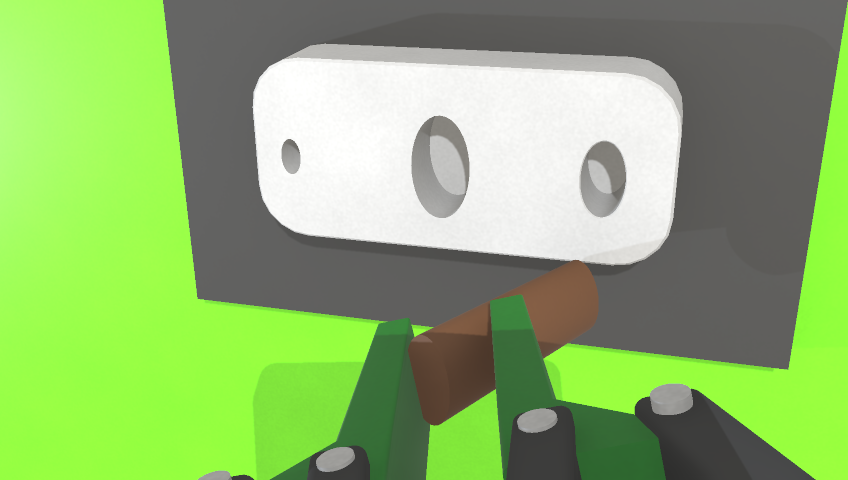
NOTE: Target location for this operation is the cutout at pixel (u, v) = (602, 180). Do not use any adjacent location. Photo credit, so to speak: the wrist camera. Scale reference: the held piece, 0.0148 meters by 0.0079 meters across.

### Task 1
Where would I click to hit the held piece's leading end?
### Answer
[580, 295]
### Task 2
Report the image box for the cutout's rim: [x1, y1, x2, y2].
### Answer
[580, 142, 625, 217]
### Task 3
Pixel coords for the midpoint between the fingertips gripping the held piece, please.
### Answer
[460, 354]
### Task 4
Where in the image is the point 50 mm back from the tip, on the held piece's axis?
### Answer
[441, 372]
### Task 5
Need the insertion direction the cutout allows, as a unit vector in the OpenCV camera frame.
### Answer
[0.27, -0.37, 0.89]
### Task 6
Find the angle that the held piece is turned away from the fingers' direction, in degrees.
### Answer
32.6°
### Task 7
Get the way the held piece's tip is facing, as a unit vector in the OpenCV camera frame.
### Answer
[0.57, -0.20, 0.79]
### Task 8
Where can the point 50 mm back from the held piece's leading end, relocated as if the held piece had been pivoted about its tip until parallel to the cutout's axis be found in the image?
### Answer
[542, 434]
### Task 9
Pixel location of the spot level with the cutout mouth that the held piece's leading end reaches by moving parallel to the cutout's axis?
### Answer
[582, 288]
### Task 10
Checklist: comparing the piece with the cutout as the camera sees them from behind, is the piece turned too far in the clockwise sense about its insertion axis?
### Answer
No
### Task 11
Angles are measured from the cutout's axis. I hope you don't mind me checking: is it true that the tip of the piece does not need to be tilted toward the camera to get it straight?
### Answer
No
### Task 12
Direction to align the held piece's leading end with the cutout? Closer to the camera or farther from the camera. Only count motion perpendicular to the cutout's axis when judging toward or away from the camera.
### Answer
Closer
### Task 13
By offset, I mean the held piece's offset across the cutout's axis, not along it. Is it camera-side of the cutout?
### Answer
No.
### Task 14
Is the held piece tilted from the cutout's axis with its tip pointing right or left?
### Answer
Right
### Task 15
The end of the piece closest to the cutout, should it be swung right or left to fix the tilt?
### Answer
It should be swung left.
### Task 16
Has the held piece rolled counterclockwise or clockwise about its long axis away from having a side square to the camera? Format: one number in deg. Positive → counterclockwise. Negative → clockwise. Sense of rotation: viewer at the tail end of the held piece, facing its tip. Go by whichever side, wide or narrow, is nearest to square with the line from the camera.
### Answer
-25.6
